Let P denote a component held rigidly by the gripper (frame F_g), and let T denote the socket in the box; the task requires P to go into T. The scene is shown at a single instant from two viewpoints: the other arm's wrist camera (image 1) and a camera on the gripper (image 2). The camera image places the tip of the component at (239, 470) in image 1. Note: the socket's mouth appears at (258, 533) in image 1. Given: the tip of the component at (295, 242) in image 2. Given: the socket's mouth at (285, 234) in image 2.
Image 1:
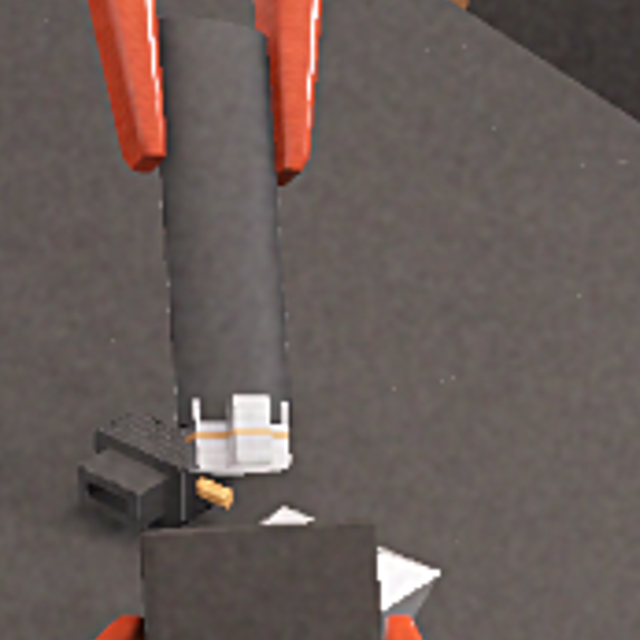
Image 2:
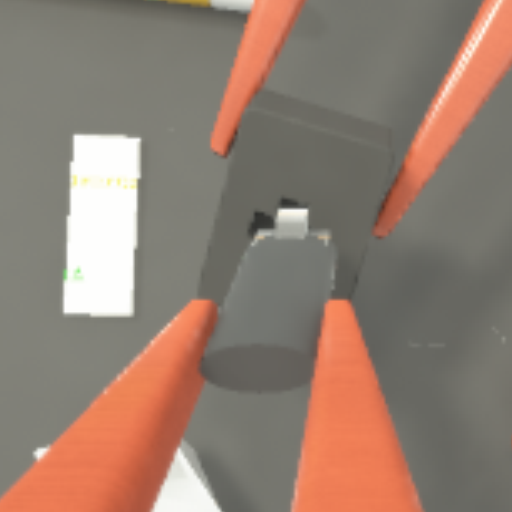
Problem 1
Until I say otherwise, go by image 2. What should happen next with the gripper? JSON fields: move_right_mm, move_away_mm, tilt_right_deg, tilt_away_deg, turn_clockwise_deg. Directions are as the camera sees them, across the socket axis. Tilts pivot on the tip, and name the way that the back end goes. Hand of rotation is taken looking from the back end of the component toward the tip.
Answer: {"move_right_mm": -2.2, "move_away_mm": 1.9, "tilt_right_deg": 0, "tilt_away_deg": 0, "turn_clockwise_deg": 17}
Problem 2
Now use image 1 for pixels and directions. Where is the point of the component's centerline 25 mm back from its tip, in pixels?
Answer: (226, 286)
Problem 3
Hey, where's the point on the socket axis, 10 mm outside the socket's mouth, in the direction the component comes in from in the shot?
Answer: (253, 461)
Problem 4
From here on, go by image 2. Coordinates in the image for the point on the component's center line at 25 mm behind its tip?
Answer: (282, 287)
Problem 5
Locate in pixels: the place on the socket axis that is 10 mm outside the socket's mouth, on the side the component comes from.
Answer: (280, 250)
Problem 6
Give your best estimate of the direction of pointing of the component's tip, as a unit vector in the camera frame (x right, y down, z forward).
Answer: [0.00, -0.37, 0.93]
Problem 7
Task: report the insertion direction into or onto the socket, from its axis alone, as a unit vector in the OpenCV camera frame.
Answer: [0.00, -0.37, 0.93]
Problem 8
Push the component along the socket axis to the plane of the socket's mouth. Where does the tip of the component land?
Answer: (298, 229)
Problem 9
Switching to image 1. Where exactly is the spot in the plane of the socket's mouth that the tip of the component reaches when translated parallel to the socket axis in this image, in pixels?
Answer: (243, 533)
